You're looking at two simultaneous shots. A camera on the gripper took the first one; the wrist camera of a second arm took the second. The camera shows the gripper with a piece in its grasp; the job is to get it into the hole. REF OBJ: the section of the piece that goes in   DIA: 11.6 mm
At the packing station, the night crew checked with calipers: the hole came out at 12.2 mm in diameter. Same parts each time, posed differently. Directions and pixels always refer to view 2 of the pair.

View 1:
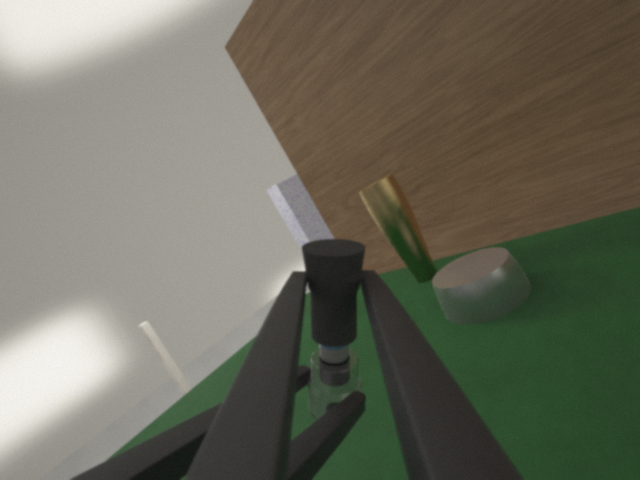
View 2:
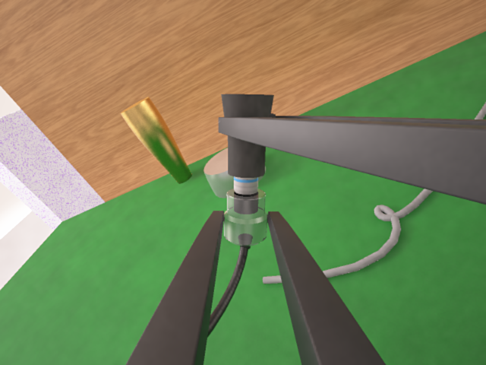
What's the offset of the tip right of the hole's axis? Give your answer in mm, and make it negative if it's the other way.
-0.2
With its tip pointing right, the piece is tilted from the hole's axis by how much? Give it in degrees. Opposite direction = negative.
0
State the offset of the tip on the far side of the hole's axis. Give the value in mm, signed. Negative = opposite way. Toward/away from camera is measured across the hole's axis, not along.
-0.2
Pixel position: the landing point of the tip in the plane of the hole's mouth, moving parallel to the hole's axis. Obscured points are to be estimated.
(245, 192)

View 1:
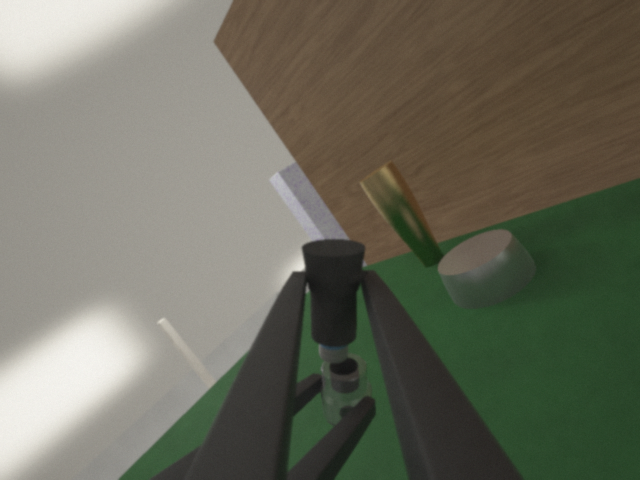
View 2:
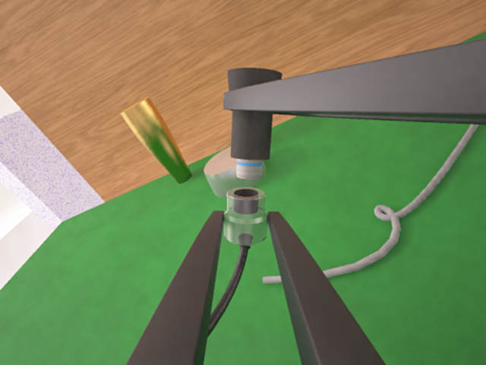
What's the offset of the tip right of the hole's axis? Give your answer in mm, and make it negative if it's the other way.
1.1
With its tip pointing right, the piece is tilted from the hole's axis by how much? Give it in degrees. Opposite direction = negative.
-2
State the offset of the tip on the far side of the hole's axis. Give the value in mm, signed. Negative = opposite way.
-6.7
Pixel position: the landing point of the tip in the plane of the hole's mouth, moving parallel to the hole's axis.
(248, 197)

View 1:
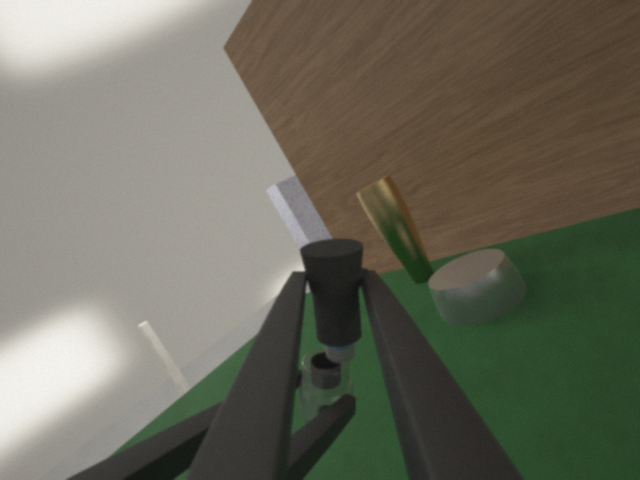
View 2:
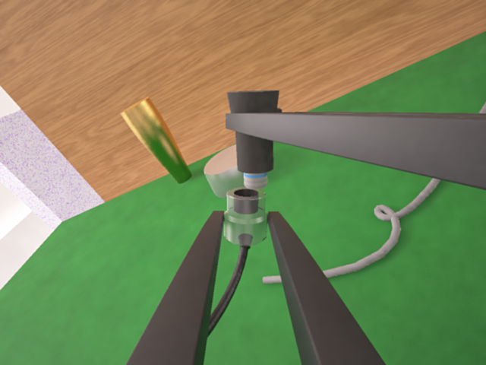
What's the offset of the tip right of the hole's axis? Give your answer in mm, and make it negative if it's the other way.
4.7
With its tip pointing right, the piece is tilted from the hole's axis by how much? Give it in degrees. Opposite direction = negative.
3
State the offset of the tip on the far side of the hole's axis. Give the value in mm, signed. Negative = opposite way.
3.8
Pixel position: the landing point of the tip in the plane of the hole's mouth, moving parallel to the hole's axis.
(255, 190)

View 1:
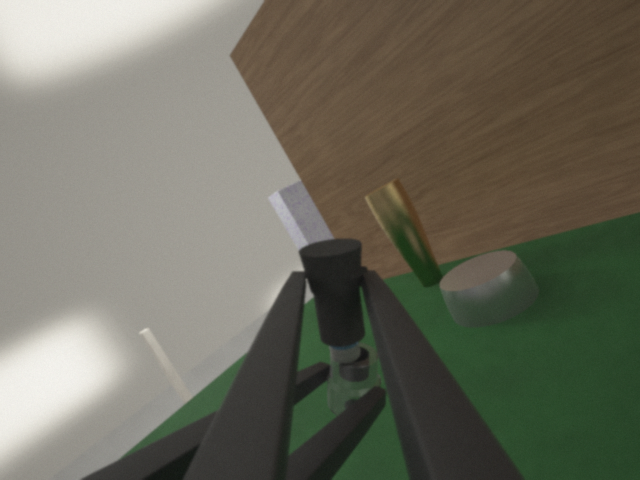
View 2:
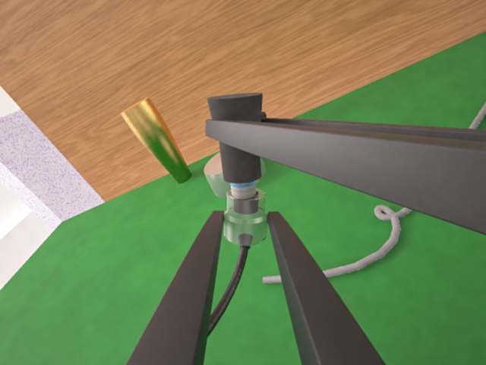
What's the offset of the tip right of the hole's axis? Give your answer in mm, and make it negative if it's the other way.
-1.1
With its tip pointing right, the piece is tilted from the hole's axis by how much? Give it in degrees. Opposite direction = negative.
6
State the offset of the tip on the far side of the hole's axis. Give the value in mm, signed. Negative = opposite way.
-4.3
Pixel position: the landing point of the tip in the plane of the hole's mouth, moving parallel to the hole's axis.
(244, 195)
